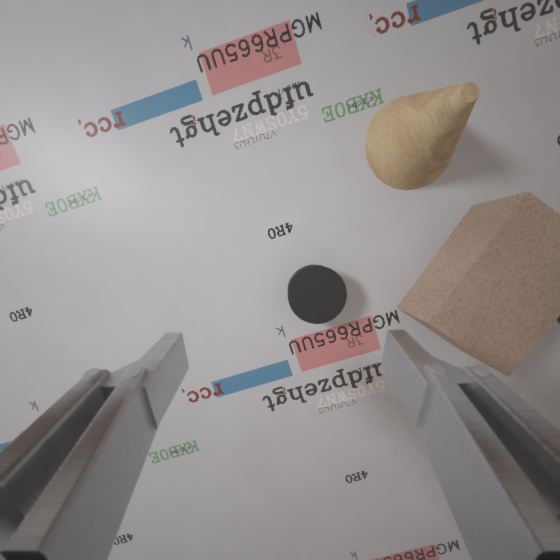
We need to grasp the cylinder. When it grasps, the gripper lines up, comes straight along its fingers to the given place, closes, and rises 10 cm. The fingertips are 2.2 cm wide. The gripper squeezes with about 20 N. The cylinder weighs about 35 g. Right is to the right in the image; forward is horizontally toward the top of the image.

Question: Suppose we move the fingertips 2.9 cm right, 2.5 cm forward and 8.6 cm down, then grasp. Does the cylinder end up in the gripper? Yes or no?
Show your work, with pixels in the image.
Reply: Open fingertips: (260, 279) and (376, 277)
Their height above the table: 1.6 cm
Way in: clear.
The fingers overlap it by 0.8 cm from their tips.
Width at the pads: 4.8 cm
Once gripped, the pads press on it head-on.
Weight: about 35 g
Center of mass: (315, 293)
The pads can hold that.
Answer: Yes
